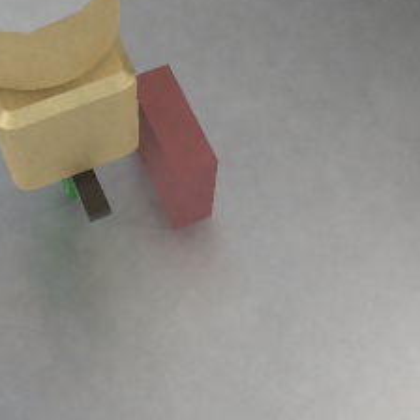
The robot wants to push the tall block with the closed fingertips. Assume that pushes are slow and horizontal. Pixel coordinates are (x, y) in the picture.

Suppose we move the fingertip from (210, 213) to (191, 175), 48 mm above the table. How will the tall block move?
It slides along with almost no turn.
